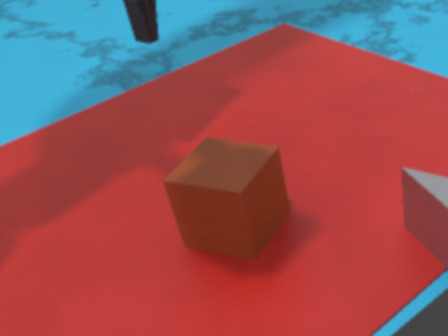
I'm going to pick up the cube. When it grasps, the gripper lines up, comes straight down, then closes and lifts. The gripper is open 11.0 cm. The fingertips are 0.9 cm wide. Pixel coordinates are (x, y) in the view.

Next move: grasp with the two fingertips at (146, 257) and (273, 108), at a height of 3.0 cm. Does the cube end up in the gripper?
Yes.
